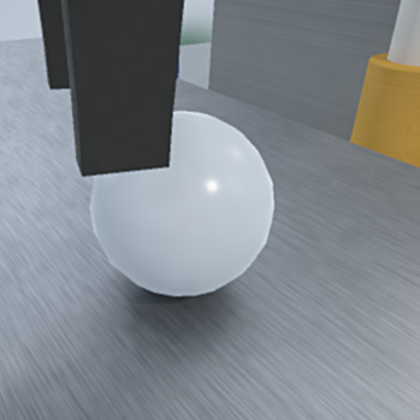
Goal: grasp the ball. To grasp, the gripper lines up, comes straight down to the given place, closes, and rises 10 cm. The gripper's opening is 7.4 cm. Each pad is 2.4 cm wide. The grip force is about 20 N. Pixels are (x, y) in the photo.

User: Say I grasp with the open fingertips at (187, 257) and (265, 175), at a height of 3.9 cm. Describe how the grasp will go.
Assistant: It's held firmly, and lifts cleanly.
